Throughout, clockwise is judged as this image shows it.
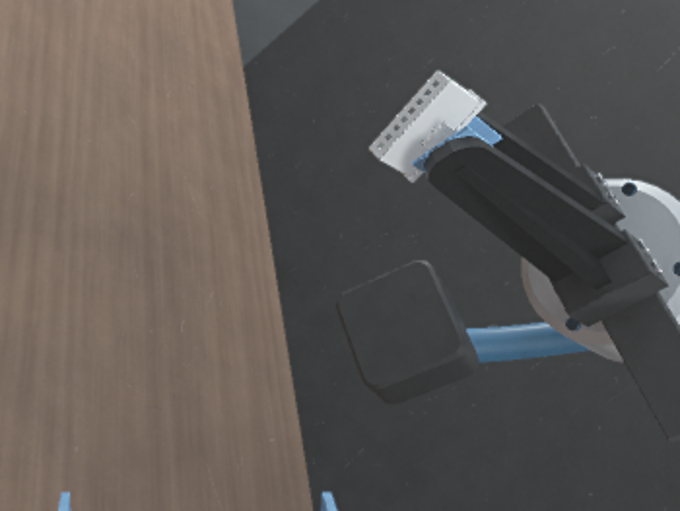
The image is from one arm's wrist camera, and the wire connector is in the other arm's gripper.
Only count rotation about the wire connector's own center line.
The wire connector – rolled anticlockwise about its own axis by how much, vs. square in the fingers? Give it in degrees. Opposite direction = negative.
16
